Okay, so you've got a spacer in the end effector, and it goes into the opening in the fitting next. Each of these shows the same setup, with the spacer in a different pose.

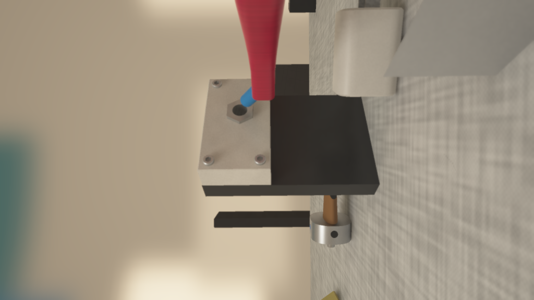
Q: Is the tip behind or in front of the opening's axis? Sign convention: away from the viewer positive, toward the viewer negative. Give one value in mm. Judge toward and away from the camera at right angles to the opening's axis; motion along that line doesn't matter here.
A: -0.6

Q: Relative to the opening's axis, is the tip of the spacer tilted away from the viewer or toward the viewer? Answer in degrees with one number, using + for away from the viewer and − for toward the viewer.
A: 24

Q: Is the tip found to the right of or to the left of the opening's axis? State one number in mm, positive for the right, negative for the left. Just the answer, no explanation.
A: 4.3
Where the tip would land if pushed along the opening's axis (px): [247, 109]
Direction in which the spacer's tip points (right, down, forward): [-0.42, 0.21, 0.88]

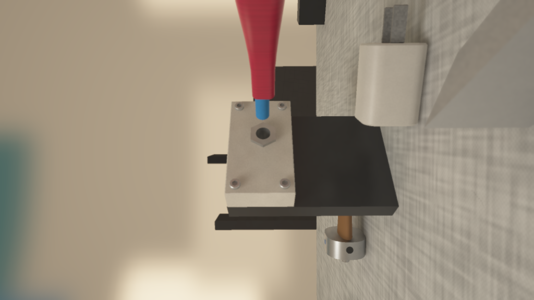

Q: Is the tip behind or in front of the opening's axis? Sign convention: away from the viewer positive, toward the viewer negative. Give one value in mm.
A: 0.0

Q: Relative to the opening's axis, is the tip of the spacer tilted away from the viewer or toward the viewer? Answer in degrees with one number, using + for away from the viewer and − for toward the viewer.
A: 0

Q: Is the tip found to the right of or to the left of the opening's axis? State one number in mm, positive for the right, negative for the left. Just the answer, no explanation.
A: 0.0
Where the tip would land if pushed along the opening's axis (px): [263, 133]
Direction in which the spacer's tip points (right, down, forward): [0.01, 0.56, 0.83]

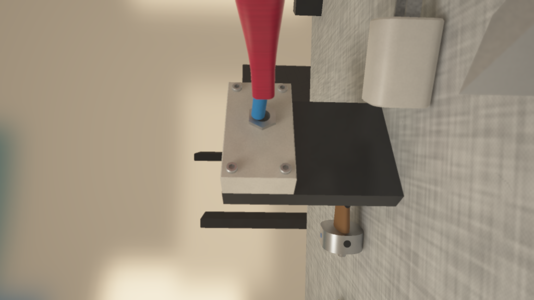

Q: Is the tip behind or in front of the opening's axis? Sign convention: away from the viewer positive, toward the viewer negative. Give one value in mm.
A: -0.2

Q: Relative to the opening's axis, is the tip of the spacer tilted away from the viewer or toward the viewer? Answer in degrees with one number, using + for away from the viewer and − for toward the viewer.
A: 0

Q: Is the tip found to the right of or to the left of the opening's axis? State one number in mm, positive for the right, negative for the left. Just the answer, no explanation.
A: -2.4
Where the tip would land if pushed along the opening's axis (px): [258, 115]
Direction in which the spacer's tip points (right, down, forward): [-0.11, 0.56, 0.82]

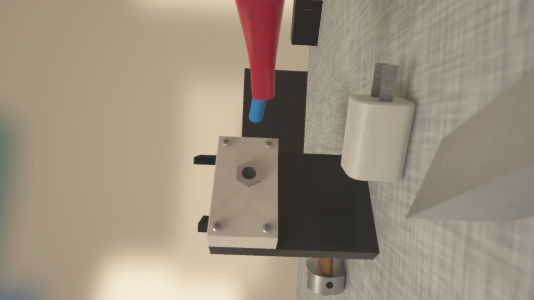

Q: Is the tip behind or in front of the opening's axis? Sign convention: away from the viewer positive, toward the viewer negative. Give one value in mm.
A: 17.0

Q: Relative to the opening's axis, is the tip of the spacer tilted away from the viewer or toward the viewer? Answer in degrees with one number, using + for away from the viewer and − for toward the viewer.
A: -7

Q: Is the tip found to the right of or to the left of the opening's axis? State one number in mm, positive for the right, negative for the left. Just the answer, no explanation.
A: 2.8
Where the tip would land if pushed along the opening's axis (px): [254, 149]
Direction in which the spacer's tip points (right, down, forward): [-0.17, 0.65, 0.74]

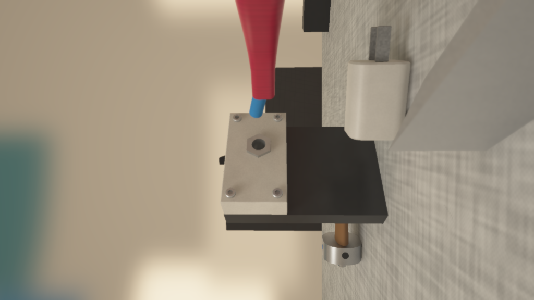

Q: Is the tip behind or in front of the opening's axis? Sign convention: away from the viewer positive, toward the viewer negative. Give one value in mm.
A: 0.3

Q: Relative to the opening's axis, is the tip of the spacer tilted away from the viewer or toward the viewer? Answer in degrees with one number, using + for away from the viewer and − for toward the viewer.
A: 4

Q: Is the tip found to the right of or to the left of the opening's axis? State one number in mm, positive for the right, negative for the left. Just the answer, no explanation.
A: 0.2
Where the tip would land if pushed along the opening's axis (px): [259, 143]
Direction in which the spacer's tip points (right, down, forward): [-0.17, 0.52, 0.84]

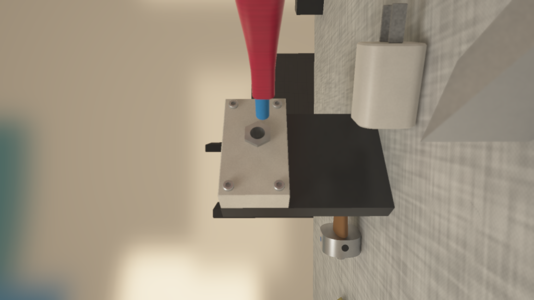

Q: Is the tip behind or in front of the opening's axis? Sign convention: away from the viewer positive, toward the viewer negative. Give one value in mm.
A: 2.8

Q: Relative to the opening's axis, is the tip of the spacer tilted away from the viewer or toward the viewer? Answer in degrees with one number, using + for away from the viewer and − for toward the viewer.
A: -2

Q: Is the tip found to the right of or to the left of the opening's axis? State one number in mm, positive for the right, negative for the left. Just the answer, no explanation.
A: 3.2
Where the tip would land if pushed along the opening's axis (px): [262, 128]
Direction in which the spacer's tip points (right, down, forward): [0.01, 0.56, 0.83]
